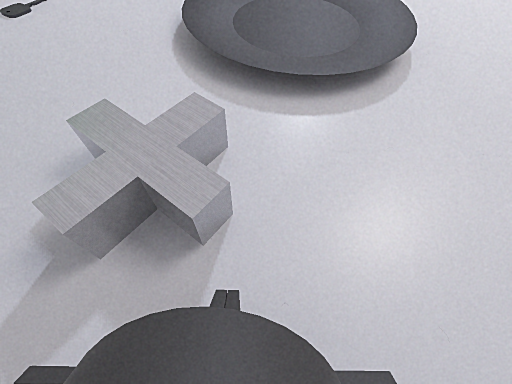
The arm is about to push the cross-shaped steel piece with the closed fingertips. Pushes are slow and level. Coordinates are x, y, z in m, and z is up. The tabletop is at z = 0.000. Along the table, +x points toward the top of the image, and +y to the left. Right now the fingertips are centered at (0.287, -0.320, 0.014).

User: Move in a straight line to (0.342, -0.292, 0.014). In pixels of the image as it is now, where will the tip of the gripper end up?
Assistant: (185, 198)

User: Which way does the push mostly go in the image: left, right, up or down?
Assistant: up

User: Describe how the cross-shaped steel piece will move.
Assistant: It slides, and turns counterclockwise by about 10° (seen from above).

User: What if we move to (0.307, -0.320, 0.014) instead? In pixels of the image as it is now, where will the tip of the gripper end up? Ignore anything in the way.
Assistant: (229, 258)

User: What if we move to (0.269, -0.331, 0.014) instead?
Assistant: (252, 345)

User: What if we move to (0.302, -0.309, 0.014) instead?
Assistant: (206, 267)
